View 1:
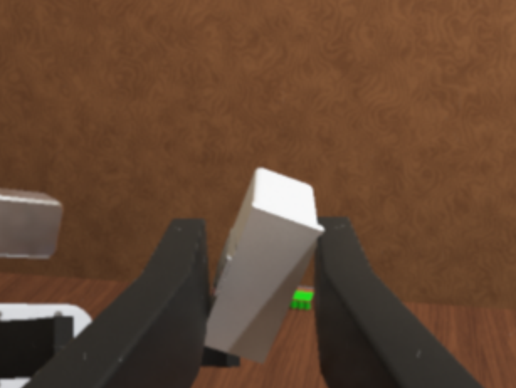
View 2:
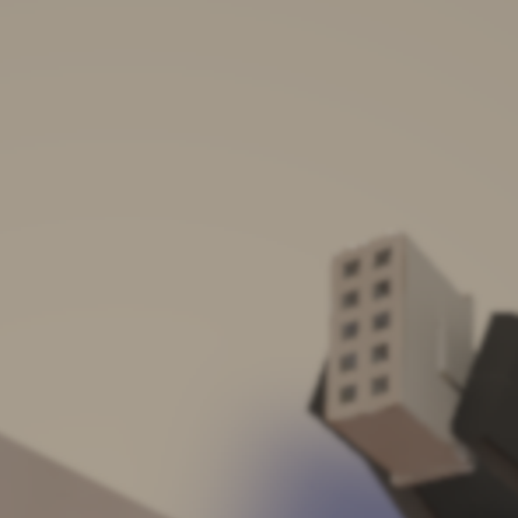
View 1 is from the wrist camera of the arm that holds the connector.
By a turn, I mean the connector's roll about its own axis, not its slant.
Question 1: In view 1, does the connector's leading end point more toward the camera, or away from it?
away
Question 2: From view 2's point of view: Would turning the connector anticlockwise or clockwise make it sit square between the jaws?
clockwise
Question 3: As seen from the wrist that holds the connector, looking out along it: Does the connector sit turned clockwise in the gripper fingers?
yes
